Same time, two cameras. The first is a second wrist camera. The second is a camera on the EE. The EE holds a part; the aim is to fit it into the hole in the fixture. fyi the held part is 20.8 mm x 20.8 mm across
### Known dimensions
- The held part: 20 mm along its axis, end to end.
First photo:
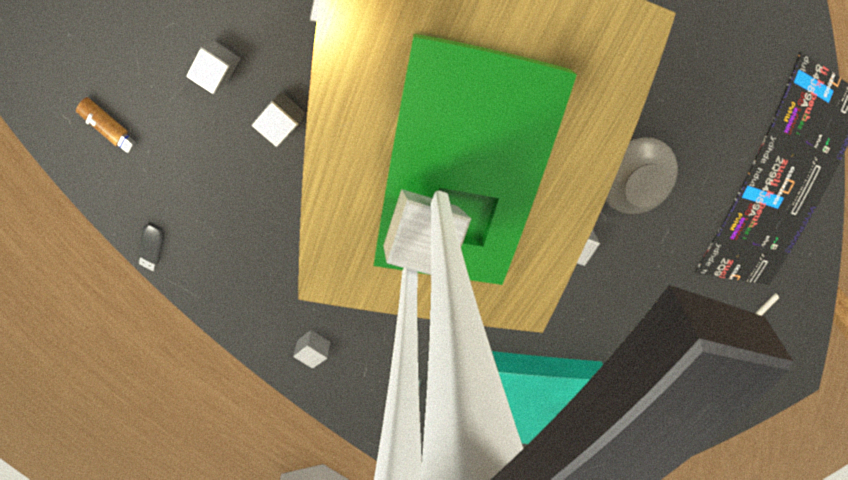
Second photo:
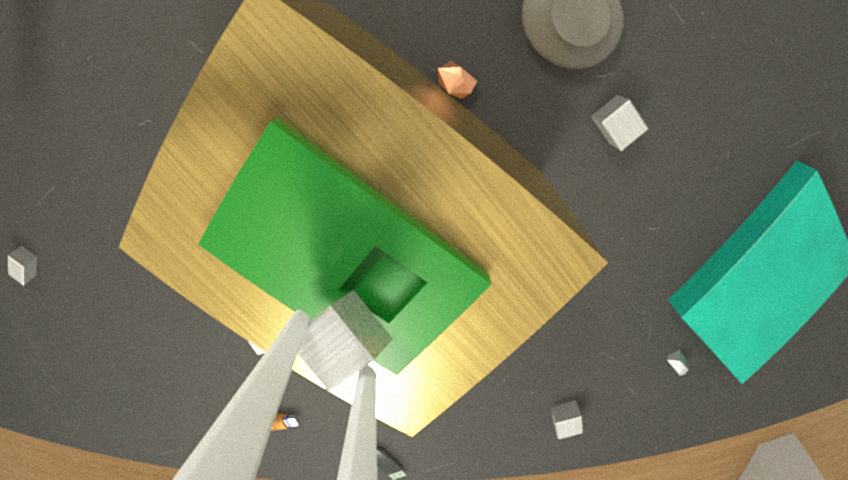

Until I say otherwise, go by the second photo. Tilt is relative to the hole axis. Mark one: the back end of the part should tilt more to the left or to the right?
right
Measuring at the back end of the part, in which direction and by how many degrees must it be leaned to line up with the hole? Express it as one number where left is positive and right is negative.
-16°
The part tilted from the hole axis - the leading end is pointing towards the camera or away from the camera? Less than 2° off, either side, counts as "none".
away
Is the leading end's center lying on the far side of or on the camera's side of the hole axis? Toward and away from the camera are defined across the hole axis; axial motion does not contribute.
far side
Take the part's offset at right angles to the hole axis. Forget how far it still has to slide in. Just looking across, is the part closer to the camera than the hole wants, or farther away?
farther away
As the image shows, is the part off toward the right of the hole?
No
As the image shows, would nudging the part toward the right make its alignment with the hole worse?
No
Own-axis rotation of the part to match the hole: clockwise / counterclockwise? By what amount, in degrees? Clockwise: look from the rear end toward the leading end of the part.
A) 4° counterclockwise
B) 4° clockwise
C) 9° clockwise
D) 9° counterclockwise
D
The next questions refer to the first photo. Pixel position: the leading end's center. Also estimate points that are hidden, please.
x=420, y=225
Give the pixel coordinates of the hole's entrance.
x=462, y=218
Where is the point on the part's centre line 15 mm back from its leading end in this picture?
x=426, y=237
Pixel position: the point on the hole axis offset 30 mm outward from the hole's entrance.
x=468, y=269
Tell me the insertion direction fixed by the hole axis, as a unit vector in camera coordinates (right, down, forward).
[0.00, -0.58, 0.82]
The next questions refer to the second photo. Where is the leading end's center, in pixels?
x=352, y=330
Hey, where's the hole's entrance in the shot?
x=382, y=286
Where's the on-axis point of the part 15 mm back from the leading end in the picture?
x=335, y=345
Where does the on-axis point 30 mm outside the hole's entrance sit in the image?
x=372, y=339
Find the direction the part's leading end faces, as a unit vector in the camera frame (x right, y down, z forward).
[0.23, -0.14, 0.96]
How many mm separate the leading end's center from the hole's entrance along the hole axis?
9.2 mm
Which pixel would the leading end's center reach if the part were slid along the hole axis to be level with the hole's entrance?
x=356, y=315
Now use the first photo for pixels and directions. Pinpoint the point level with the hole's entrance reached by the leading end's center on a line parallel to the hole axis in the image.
x=420, y=211
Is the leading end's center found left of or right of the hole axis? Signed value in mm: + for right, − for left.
-15.1
